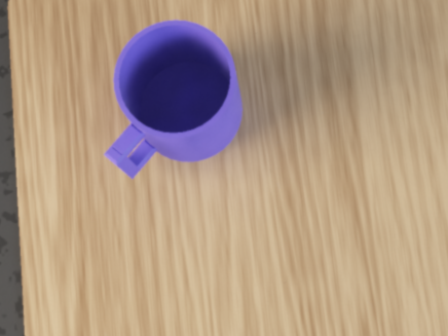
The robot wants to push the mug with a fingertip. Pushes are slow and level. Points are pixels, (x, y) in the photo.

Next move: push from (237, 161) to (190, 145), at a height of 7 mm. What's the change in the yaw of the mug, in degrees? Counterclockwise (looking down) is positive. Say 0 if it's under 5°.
-15

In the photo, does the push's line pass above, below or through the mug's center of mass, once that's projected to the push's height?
Below it

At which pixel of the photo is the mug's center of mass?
(178, 103)

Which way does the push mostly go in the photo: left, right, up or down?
left
